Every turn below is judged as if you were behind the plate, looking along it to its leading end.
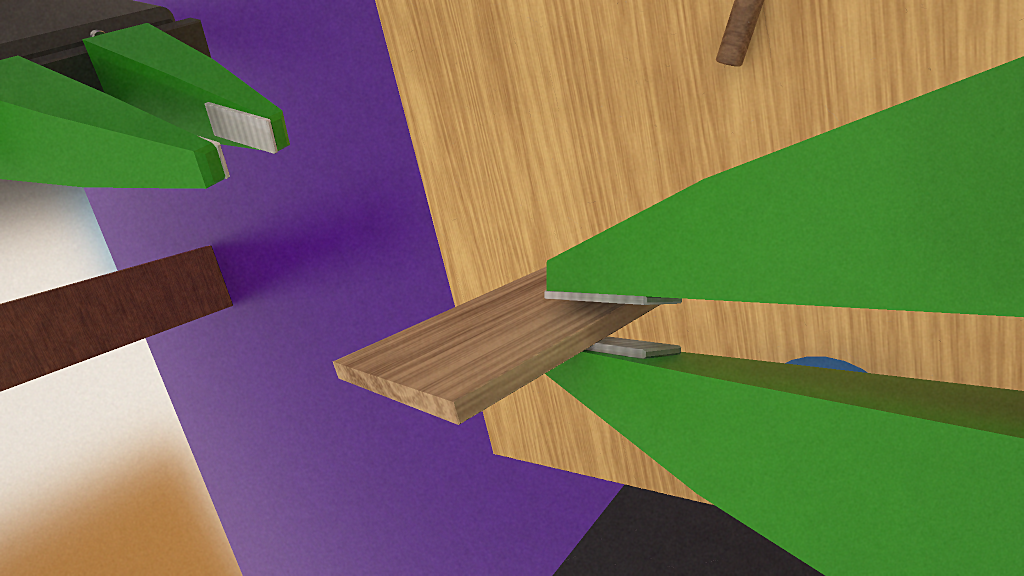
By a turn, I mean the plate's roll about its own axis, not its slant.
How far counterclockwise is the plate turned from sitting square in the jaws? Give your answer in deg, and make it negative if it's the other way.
19

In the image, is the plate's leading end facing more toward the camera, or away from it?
away

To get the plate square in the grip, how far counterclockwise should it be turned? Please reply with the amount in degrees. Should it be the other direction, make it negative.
-19
